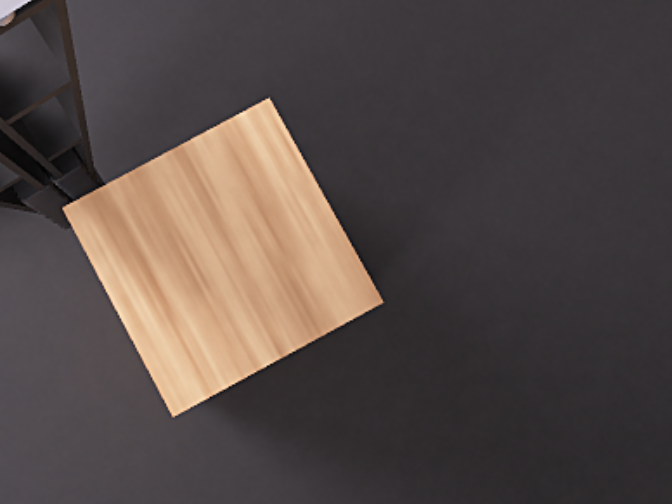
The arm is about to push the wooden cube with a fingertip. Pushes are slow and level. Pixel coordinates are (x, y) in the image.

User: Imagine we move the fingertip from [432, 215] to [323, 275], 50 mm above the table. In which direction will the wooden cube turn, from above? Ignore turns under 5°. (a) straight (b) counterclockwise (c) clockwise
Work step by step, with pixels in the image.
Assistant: In the image, it goes mostly left.
The center of mass is at [226, 270]. Projected to the push's height, it's at [223, 261].
The push's line passes below the center of mass.
Pushing left, below the center of mass, turns it clockwise.
Answer: c
